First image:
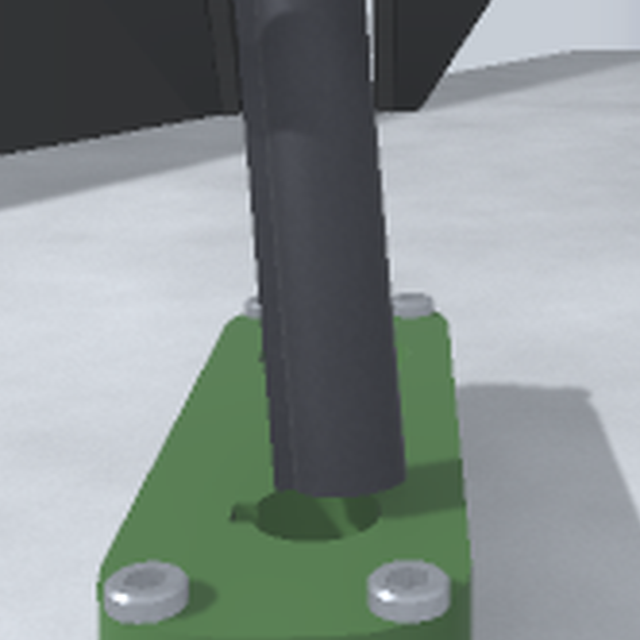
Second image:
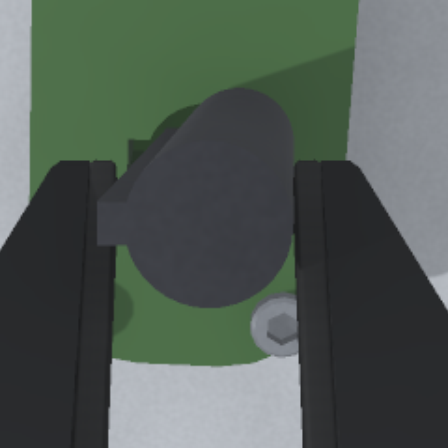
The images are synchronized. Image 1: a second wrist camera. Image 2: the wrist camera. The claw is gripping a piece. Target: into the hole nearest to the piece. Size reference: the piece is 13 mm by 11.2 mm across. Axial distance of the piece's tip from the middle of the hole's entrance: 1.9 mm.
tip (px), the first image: [350, 480]
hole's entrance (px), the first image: [316, 511]
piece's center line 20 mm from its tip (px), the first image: [333, 277]
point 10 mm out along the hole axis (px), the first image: [313, 411]
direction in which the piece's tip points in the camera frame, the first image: [0.09, 1.00, -0.02]
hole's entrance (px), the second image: [206, 163]
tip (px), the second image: [239, 142]
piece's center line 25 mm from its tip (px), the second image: [227, 174]
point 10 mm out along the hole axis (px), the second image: [206, 189]
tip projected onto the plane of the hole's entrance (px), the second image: [238, 138]
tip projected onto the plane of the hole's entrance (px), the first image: [351, 498]
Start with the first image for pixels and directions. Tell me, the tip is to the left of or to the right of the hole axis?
right
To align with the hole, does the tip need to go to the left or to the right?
left
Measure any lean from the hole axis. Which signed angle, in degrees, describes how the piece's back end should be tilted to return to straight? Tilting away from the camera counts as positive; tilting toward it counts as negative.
-8°
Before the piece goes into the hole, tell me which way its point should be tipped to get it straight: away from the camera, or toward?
Away
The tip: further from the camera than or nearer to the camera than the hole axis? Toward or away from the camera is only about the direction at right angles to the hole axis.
further
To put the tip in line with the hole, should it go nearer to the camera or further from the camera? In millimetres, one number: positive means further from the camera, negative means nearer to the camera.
-2.6
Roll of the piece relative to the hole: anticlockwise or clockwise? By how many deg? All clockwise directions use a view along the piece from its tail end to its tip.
anticlockwise, 3°
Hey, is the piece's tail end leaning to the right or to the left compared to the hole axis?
left
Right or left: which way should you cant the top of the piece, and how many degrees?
Right, 3 degrees
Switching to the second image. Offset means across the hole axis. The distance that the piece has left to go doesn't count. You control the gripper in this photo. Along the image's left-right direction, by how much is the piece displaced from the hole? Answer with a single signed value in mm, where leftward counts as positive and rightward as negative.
-3.4 mm
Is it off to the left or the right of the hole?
right
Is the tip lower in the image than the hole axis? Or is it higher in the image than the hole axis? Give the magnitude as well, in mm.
higher, 2.7 mm
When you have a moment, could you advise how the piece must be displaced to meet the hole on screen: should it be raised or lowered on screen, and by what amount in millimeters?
Lowered, 2.7 mm
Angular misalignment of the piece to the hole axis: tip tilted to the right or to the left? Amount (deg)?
right, 4°
